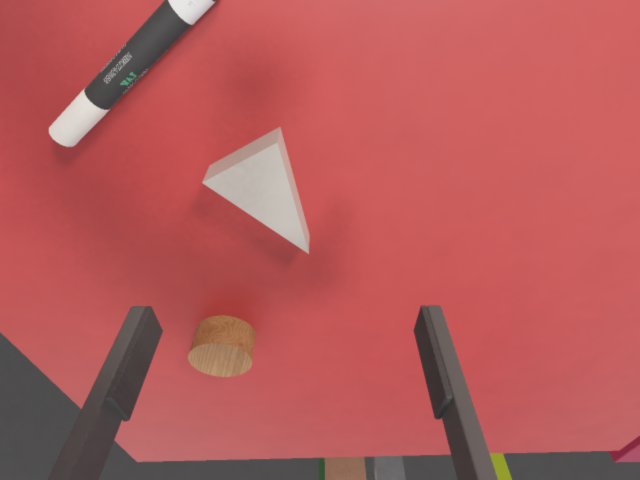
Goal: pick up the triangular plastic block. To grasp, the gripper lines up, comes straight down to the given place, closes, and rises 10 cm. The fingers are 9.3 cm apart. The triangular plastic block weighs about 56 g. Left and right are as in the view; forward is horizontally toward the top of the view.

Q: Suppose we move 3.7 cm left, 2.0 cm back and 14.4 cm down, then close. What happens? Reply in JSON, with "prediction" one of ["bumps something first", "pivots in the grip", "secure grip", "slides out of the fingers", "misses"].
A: {"prediction": "secure grip"}

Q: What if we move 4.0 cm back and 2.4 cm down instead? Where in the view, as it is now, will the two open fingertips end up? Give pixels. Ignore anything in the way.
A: (198, 328) and (391, 328)
